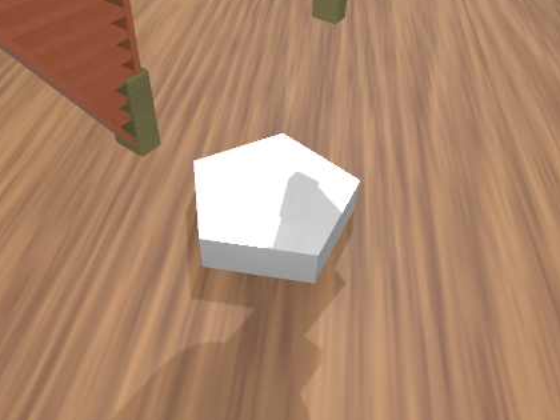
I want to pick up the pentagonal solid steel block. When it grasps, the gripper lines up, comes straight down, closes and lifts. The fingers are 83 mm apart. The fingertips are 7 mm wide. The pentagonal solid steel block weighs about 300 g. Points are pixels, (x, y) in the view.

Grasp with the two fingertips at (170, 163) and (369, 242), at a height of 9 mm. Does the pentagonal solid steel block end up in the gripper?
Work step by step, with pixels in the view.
Way in: clear.
The fingers overlap it by 6 mm from their tips.
Width at the pads: 59 mm
Once gripped, the pads press on it head-on.
Weight: about 300 g
Center of mass: (270, 203), 3 mm horizontally from the middle of where it's gripped
The pads can hold that.
Answer: Yes
